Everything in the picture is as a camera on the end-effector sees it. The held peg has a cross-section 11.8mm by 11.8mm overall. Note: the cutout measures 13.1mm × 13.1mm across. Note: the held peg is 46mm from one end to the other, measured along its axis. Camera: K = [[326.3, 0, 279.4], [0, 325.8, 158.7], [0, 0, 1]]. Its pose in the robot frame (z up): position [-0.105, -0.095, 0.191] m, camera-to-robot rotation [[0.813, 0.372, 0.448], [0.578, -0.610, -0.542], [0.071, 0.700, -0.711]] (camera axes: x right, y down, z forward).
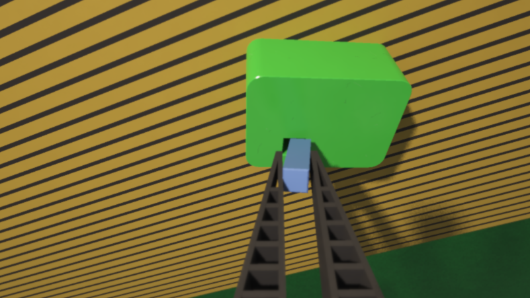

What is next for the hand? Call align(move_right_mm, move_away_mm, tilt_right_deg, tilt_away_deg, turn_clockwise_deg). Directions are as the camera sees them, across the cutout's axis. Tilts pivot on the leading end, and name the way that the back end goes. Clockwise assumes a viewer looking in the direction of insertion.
align(-3.6, 3.3, 6, 25, 4)

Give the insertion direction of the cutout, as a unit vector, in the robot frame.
[0.00, 0.00, -1.00]

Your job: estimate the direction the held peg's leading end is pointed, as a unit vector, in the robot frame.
[0.37, -0.23, -0.90]

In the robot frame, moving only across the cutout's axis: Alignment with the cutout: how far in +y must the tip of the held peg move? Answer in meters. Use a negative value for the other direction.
-0.0049
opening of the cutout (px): (293, 147)
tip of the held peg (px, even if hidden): (300, 148)
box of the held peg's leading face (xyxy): [291, 139, 309, 157]
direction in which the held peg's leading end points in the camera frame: [0.10, -0.36, 0.93]
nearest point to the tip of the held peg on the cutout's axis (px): (294, 153)
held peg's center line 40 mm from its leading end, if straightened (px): (309, 202)
